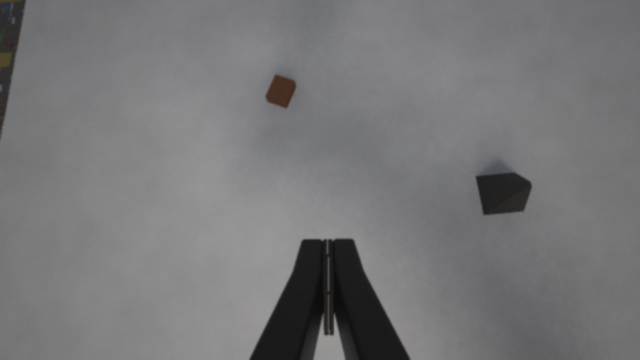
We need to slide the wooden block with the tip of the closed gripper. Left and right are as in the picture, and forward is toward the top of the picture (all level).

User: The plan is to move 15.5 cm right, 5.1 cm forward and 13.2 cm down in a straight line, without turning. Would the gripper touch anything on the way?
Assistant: Yes.
